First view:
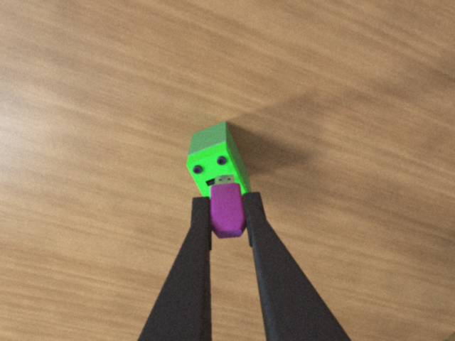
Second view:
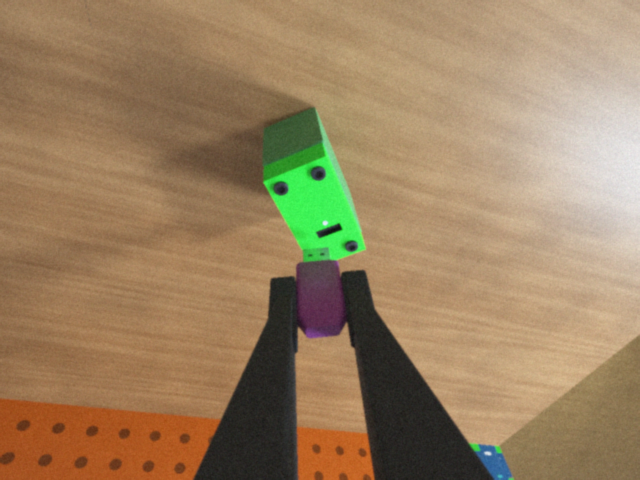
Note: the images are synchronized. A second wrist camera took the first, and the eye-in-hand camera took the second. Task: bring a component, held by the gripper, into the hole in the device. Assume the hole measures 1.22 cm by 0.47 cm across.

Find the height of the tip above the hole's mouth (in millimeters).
6.6

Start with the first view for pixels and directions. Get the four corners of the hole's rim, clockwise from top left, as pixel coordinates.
(204, 181), (221, 175), (224, 180), (207, 186)

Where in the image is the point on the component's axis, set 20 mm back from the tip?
(226, 196)

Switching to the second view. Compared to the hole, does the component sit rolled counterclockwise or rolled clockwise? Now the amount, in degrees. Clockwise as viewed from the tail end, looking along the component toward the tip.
18° clockwise

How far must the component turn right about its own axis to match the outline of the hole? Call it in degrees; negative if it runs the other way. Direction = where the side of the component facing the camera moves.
-18

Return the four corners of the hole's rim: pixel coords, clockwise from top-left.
(314, 231), (339, 222), (343, 229), (318, 239)

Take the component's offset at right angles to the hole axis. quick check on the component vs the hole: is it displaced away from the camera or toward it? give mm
away from the camera, 5.5 mm

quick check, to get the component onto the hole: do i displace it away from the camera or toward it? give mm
toward the camera, 5.5 mm

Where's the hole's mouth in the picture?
(329, 230)

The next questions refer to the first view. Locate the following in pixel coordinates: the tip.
(224, 177)

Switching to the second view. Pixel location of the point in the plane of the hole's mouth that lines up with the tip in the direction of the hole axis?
(314, 242)

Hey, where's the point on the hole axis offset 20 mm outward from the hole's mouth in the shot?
(334, 259)

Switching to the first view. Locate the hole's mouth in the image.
(214, 180)

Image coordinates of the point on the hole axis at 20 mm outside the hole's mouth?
(213, 197)

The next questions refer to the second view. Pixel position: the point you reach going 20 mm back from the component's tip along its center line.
(318, 279)

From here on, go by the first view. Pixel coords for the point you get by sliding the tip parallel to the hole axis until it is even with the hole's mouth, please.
(224, 172)

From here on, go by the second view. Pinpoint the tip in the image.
(316, 251)

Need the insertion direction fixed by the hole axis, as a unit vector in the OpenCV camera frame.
[-0.10, -0.62, 0.78]

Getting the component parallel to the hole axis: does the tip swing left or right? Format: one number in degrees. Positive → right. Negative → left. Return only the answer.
-2

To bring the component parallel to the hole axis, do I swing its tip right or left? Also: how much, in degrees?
2° left

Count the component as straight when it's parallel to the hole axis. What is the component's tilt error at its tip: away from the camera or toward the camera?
The tip is off by 5° away from the camera.

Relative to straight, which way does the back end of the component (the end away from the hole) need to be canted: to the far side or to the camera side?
Far side
